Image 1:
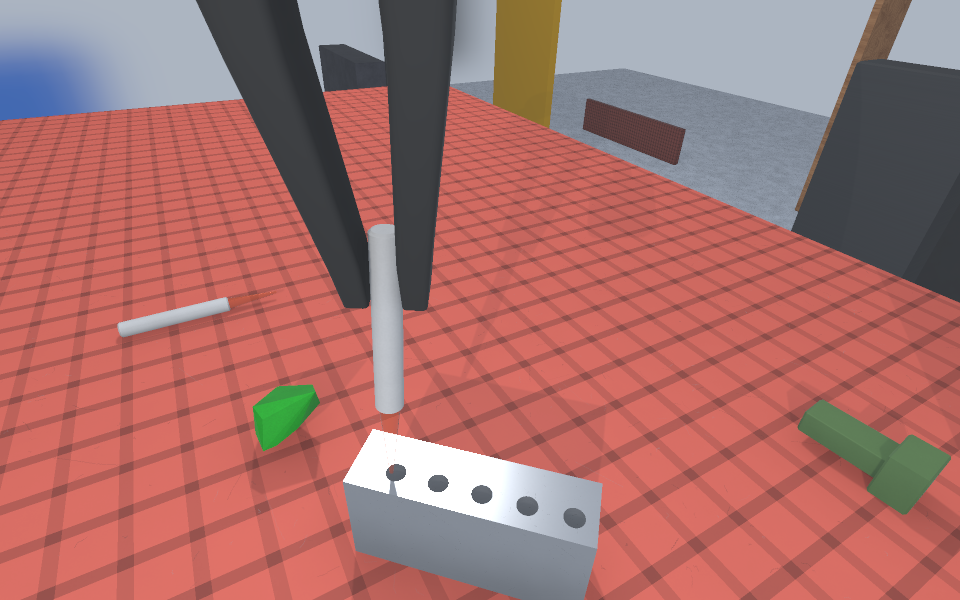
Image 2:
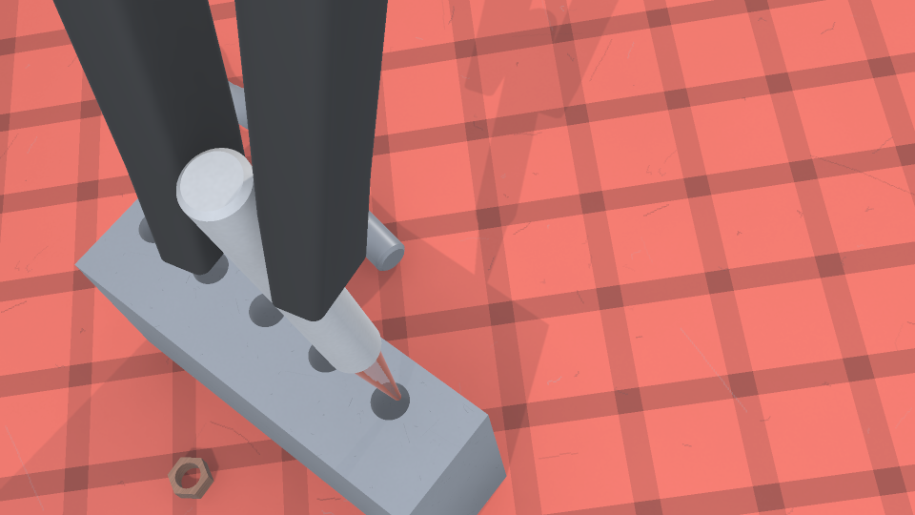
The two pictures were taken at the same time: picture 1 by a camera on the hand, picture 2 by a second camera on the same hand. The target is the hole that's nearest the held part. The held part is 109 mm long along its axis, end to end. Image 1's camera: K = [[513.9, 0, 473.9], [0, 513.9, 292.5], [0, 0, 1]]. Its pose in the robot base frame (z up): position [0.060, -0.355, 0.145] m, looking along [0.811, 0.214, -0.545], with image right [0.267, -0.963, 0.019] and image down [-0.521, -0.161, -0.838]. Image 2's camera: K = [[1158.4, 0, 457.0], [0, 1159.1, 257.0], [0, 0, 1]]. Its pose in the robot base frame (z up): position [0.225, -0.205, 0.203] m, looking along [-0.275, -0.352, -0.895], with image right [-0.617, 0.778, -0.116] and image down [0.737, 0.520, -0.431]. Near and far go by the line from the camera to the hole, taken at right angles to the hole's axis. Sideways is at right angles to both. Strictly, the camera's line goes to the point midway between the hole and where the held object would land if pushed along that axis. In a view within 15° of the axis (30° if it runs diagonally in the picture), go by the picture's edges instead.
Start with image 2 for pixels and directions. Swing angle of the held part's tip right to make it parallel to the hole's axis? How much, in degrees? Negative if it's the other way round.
-4.8
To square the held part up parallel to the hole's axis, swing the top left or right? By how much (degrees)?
Right, 4.8 degrees
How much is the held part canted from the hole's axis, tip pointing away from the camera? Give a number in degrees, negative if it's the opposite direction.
1.2
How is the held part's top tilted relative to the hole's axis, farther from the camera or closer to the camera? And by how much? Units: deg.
Closer, 1.2 degrees
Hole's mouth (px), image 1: [396, 472]
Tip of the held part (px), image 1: [391, 472]
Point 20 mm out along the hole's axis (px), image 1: [392, 440]
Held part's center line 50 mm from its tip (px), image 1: [388, 376]
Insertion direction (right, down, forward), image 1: [-0.02, 0.84, 0.55]
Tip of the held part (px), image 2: [397, 396]
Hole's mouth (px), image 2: [390, 401]
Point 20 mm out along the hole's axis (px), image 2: [373, 369]
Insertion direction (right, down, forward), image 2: [0.12, 0.43, 0.89]
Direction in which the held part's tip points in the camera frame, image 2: [0.18, 0.37, 0.91]
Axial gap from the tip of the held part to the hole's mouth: 1.6 mm
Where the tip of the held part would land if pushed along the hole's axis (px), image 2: [398, 399]
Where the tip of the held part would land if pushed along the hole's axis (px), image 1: [391, 474]
